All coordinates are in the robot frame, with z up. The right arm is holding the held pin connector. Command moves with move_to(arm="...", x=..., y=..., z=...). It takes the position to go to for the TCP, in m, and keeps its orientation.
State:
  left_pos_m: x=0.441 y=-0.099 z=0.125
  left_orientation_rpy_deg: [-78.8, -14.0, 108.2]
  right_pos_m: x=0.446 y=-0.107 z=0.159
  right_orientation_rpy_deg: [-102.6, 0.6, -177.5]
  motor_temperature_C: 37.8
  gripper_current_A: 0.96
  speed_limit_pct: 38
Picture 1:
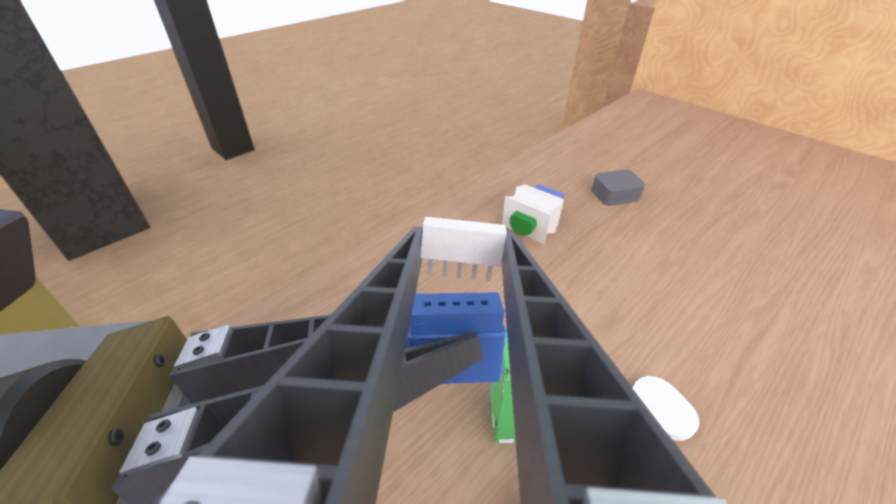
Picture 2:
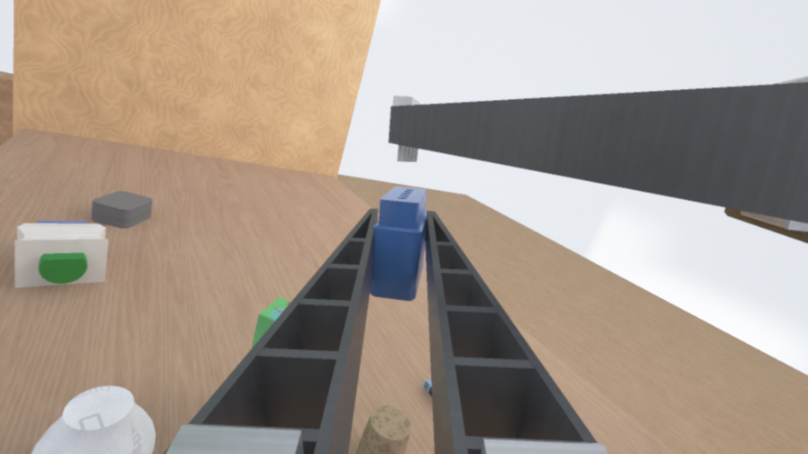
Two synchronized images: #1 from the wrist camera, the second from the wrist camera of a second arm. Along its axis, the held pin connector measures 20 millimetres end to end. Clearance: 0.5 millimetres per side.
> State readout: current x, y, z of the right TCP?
x=0.446 y=-0.107 z=0.159
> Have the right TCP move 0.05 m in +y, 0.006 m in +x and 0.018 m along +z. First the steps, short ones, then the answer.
Now at x=0.446 y=-0.107 z=0.159
Move by x=0.006 y=0.050 z=0.018
x: 0.446 + 0.006 = 0.452
y: -0.107 + 0.050 = -0.057
z: 0.159 + 0.018 = 0.177
So: move_to(arm="right", x=0.452, y=-0.057, z=0.177)
